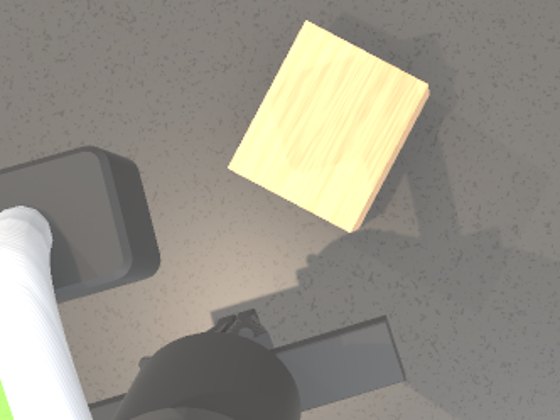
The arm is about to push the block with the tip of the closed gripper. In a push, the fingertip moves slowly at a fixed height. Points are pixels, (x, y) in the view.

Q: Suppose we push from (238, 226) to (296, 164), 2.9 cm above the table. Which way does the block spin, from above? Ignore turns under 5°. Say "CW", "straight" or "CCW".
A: straight
